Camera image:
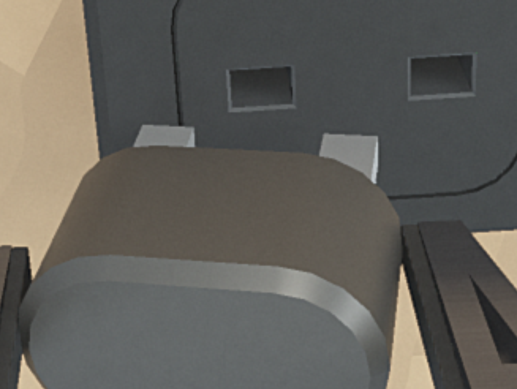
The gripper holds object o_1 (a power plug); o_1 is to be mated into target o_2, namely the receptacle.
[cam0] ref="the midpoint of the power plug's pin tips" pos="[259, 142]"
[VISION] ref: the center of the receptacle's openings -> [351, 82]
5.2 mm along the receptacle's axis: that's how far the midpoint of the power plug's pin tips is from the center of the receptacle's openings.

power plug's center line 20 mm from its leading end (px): [231, 237]
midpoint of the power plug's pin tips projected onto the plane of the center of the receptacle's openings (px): [256, 121]
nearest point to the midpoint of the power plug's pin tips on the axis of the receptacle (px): [356, 103]
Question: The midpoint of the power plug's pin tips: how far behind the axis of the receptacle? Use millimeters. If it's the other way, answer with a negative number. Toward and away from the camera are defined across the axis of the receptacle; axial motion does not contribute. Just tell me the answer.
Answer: 3.0
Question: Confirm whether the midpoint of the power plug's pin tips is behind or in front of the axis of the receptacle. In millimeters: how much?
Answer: 3.0 mm behind
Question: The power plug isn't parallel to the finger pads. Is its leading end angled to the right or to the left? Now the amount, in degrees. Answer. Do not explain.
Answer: 12° right
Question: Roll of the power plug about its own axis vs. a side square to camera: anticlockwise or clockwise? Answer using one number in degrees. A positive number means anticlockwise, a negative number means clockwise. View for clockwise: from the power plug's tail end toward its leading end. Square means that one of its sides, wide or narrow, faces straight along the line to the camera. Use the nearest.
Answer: 16
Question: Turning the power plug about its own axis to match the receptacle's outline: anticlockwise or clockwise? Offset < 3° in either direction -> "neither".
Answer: neither
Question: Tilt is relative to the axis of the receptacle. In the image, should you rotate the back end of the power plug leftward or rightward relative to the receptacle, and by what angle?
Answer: Rightward, 12°
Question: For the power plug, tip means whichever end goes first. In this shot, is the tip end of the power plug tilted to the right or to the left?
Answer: It's tilted to the right.
